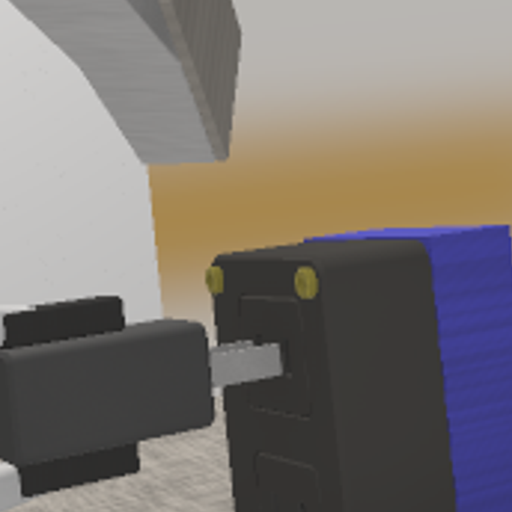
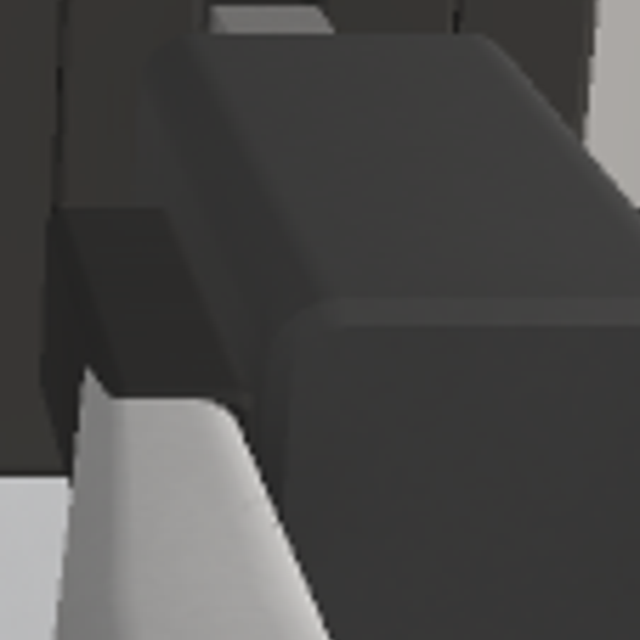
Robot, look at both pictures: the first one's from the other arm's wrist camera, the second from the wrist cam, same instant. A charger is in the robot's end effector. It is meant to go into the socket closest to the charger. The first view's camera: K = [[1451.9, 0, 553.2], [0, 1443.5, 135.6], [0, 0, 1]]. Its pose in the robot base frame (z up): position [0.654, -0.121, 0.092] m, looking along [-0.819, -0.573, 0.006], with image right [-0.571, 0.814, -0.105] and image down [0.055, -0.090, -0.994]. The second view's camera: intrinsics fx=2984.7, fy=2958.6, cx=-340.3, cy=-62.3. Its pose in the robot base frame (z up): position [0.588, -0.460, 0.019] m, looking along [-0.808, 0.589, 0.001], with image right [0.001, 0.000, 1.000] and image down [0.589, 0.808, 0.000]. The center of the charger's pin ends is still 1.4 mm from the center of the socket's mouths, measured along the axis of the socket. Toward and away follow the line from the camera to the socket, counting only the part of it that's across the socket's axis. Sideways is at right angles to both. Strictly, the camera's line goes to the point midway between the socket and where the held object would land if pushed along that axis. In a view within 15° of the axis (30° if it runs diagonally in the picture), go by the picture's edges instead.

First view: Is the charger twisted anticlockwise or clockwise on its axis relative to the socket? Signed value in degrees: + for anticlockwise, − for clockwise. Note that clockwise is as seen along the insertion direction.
0

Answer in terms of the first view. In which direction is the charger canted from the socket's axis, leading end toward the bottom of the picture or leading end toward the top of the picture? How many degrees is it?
0 degrees

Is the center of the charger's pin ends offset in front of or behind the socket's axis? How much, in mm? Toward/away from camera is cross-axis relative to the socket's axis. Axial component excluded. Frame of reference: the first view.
In front, 0.1 mm

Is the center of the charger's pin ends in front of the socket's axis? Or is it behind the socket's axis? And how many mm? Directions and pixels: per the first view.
In front, 0.1 mm

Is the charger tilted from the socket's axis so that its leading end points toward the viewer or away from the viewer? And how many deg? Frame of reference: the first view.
0 degrees

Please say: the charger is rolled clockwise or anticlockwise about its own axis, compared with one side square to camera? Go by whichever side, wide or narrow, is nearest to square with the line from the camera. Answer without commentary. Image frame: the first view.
Clockwise
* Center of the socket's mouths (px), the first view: (272, 355)
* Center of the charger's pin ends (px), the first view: (266, 356)
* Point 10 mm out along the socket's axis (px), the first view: (227, 363)
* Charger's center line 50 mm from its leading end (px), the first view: (17, 402)
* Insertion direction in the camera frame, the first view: [0.81, -0.08, 0.59]
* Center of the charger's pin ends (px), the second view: (257, 114)
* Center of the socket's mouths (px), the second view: (254, 104)
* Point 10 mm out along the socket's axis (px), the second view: (287, 163)
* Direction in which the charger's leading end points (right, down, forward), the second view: [0.00, -0.29, 0.96]
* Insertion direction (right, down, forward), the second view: [0.00, -0.29, 0.96]
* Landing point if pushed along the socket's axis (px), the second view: (253, 106)
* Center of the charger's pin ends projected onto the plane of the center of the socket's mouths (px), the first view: (273, 355)

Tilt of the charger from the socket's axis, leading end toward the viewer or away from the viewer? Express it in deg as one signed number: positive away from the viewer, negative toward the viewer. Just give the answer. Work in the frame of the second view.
0
